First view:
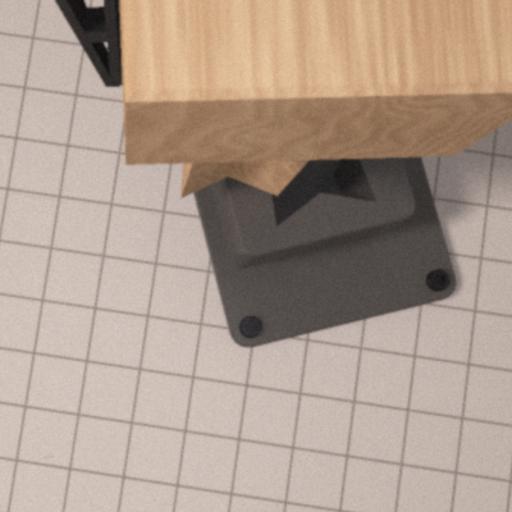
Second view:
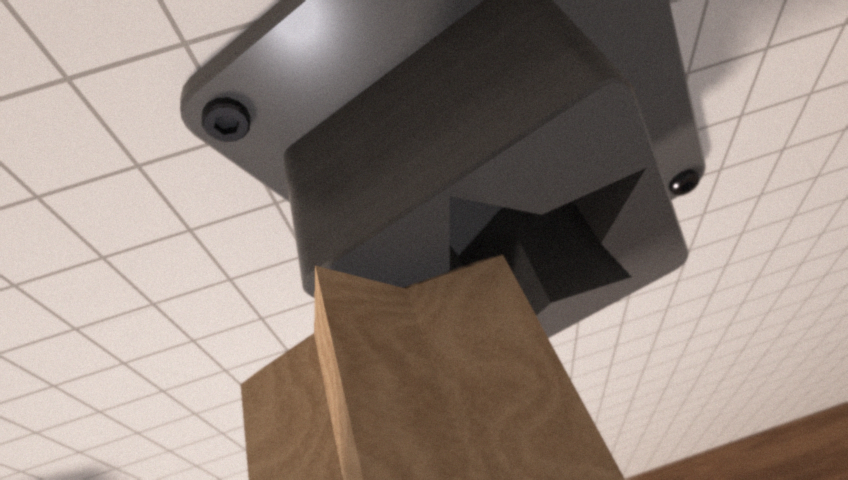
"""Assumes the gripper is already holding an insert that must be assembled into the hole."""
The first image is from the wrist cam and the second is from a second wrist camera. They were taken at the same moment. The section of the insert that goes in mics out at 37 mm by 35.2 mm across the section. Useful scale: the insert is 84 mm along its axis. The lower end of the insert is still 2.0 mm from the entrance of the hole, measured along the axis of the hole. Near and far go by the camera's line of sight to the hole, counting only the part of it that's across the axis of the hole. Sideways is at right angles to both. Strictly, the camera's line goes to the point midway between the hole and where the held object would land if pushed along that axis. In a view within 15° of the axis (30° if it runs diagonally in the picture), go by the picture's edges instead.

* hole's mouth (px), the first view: (308, 147)

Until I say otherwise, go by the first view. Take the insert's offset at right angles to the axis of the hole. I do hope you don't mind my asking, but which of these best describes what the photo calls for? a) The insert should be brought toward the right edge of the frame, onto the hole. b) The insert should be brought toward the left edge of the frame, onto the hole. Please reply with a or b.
a

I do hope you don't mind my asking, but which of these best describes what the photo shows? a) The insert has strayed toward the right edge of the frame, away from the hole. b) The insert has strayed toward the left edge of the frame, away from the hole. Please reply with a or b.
b
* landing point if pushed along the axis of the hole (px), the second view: (382, 320)

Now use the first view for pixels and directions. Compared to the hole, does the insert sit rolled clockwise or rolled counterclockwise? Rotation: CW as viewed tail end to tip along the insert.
clockwise
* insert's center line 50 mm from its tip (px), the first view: (269, 31)

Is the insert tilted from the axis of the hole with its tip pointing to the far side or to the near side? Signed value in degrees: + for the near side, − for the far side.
2
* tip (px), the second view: (385, 333)

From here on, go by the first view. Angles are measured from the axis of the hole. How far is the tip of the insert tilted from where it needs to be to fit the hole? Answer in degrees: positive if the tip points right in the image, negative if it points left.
-2°

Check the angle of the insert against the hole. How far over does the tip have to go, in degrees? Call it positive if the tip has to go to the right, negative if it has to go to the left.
+2°
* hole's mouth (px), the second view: (522, 273)
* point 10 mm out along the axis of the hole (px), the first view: (318, 133)
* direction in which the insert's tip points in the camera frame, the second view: [-0.30, -0.71, 0.64]
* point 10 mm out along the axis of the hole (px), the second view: (552, 334)
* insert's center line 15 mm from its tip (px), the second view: (417, 438)
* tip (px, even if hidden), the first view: (225, 133)
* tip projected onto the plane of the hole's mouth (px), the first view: (224, 136)

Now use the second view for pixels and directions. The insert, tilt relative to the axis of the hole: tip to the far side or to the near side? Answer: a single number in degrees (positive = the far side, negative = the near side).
1

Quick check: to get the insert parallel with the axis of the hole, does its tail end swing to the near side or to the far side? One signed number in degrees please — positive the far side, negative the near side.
1
